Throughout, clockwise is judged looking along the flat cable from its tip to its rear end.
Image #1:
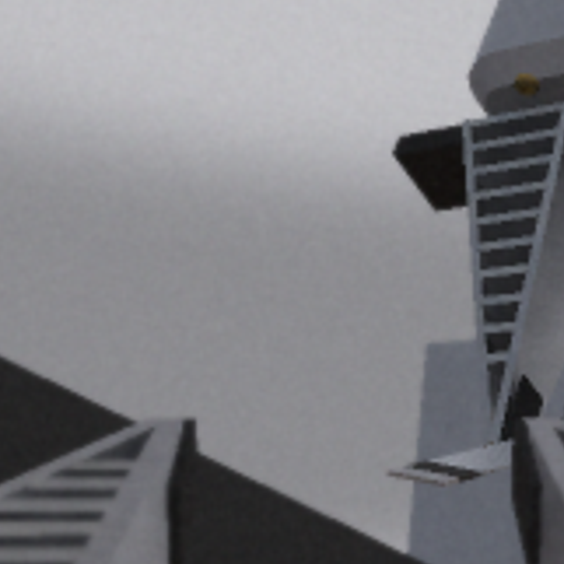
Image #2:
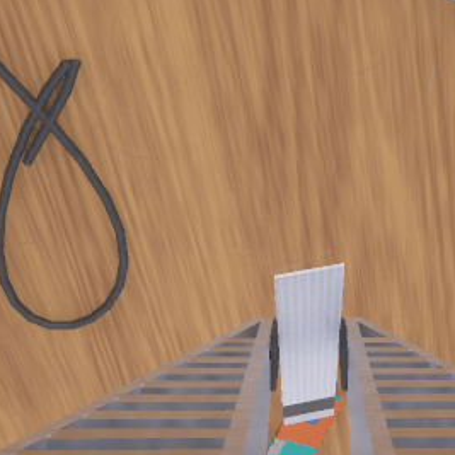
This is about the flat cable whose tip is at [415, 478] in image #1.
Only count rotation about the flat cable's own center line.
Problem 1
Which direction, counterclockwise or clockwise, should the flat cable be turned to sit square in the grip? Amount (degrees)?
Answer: counterclockwise, 11.8 deg
